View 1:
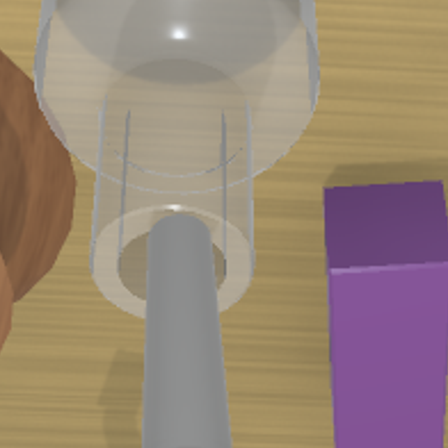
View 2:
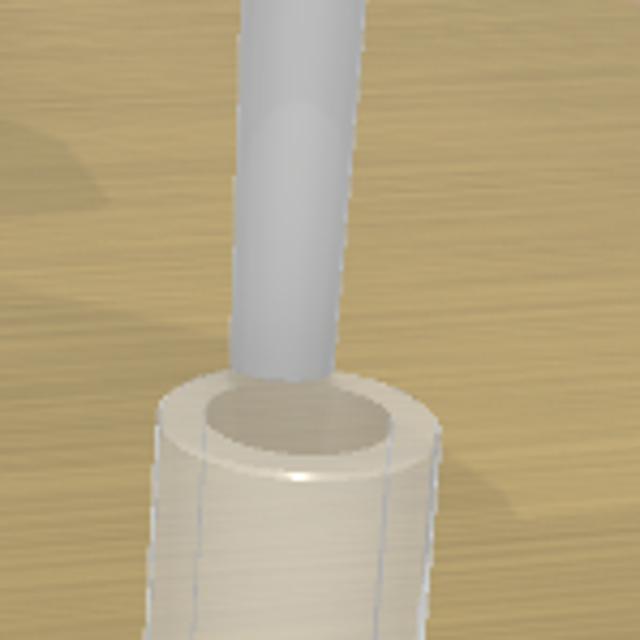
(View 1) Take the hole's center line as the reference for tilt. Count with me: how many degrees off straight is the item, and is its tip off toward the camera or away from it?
6 degrees, away from the camera.
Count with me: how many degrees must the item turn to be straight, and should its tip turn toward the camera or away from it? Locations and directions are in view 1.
6 degrees, toward the camera.
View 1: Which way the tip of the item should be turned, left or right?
It should be turned to the right.
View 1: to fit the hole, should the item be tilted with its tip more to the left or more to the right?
right
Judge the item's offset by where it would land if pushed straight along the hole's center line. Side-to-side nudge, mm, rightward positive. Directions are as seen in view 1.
-0.8 mm
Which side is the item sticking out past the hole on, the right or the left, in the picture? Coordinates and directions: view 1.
right
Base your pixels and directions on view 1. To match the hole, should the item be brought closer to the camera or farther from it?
Farther
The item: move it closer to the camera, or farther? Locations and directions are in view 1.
Farther
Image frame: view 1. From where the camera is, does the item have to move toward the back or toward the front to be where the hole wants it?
back
